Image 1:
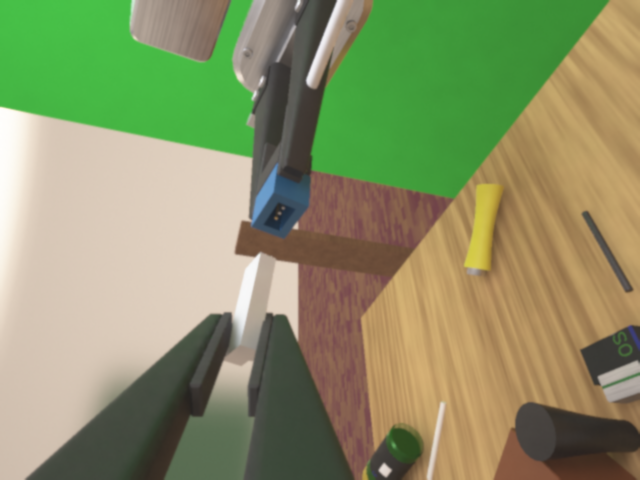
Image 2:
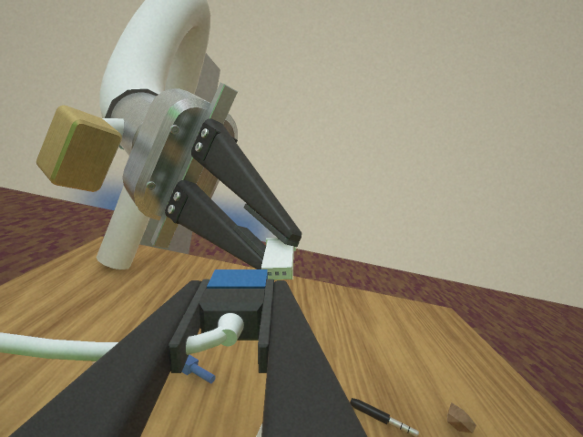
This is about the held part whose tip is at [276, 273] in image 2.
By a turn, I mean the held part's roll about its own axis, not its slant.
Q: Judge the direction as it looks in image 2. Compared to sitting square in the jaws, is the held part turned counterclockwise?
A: Yes
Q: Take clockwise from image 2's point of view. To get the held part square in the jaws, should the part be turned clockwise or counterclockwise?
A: Clockwise
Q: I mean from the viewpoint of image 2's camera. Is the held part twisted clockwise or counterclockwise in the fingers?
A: Counterclockwise
